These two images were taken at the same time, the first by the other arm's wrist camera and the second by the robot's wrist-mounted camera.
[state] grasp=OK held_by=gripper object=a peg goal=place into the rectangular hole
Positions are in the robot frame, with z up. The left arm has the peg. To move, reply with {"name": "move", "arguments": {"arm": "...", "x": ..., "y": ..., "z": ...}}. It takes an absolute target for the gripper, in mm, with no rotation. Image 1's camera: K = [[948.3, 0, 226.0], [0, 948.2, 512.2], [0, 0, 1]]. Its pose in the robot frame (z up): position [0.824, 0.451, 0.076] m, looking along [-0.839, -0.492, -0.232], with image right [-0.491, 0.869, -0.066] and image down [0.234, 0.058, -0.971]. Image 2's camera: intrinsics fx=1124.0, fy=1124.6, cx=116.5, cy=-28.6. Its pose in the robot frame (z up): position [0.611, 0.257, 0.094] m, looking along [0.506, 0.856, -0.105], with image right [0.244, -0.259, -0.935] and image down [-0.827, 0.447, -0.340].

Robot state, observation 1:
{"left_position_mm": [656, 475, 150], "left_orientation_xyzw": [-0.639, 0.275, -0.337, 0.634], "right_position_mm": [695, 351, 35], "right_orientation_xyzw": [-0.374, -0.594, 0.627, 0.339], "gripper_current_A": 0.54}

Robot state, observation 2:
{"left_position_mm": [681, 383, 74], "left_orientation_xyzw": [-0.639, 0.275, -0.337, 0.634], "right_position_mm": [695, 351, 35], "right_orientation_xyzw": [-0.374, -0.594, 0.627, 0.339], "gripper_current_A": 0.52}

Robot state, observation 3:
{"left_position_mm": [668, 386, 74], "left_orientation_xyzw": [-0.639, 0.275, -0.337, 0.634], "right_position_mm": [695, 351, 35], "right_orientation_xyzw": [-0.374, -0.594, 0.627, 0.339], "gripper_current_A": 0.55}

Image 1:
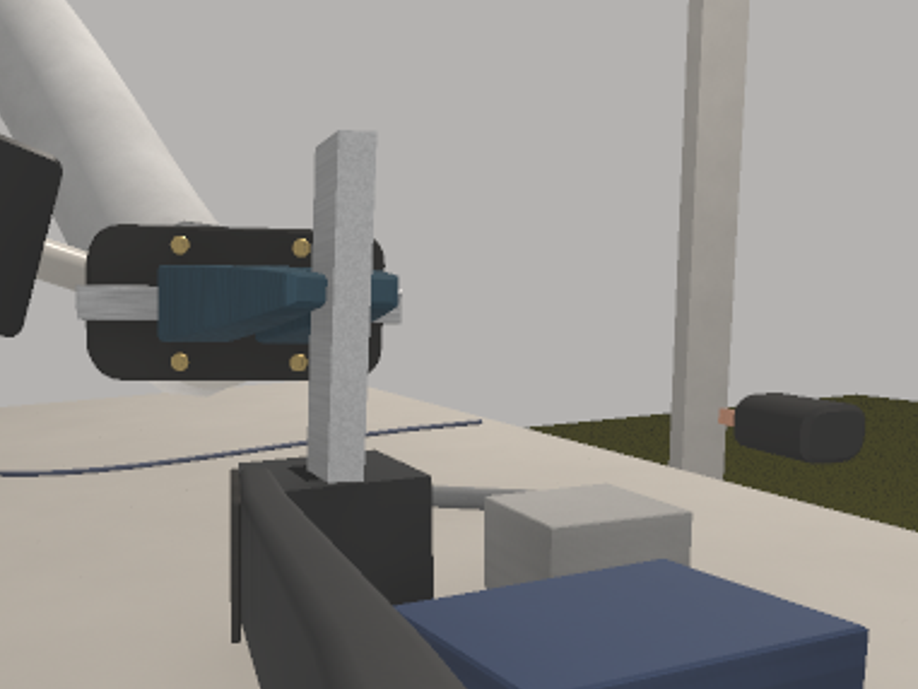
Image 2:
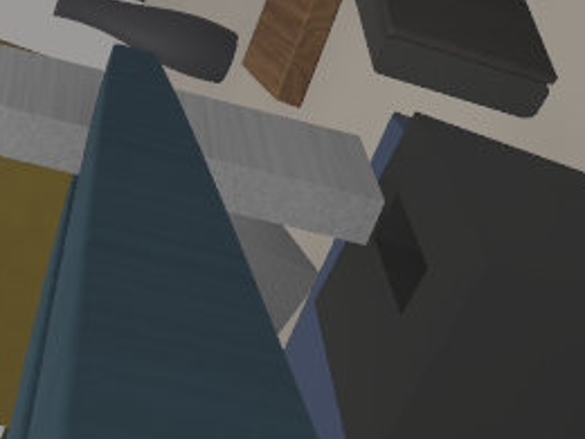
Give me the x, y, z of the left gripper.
[668, 386, 74]
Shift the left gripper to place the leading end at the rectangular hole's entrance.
{"name": "move", "arguments": {"arm": "left", "x": 658, "y": 377, "z": 72}}
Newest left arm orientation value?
[-0.639, 0.275, -0.337, 0.634]
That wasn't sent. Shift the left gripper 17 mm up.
{"name": "move", "arguments": {"arm": "left", "x": 668, "y": 386, "z": 91}}
